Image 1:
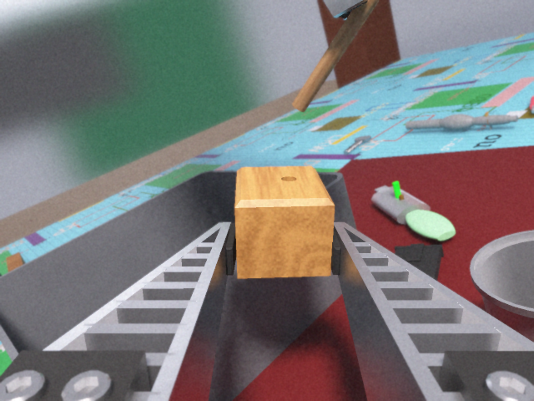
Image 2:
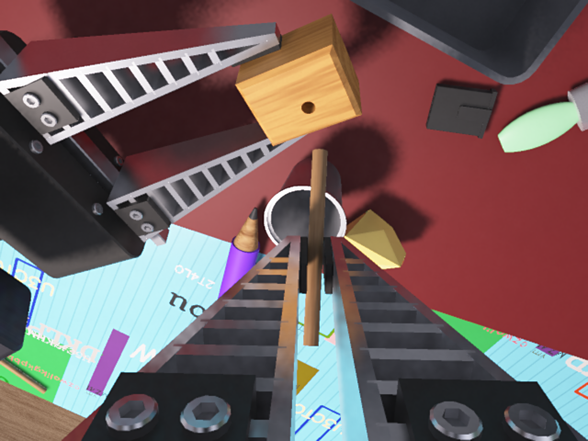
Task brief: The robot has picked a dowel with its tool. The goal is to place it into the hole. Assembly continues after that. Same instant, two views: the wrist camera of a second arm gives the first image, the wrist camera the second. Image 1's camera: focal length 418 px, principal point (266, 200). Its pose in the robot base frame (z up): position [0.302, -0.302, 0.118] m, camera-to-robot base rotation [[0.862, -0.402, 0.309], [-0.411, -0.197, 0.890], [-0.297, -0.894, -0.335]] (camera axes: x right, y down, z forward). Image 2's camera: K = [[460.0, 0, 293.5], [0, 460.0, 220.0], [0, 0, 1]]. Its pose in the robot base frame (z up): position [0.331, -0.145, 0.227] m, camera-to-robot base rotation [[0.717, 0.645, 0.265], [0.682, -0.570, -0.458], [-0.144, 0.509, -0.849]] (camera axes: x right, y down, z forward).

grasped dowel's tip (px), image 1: (298, 107)
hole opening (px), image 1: (289, 178)
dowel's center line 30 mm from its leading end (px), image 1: (360, 13)
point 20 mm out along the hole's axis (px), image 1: (289, 113)
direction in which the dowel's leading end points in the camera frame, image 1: [-0.50, 0.70, 0.51]
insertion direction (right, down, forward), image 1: [0.01, 0.93, 0.36]
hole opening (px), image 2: (308, 107)
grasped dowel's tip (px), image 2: (320, 151)
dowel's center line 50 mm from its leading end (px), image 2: (311, 322)
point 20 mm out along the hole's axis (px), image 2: (306, 145)
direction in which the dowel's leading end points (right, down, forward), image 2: [0.05, -0.98, 0.17]
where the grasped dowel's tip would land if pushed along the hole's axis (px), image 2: (320, 111)
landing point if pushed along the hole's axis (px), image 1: (297, 175)

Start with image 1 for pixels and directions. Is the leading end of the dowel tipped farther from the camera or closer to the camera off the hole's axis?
farther

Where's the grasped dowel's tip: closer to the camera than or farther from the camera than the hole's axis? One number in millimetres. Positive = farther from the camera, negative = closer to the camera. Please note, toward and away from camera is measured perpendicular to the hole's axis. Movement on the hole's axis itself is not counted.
3.4

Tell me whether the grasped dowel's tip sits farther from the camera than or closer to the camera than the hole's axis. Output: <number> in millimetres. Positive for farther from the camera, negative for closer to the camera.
3.4

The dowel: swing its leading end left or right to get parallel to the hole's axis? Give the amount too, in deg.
right, 31°

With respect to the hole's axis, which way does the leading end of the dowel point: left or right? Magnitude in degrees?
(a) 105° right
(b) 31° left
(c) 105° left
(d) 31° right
b

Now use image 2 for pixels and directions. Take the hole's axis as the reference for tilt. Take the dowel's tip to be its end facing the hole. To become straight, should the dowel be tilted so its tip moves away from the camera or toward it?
It should be tilted so its tip moves away from the camera.

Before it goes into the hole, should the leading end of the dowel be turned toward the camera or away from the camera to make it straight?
away
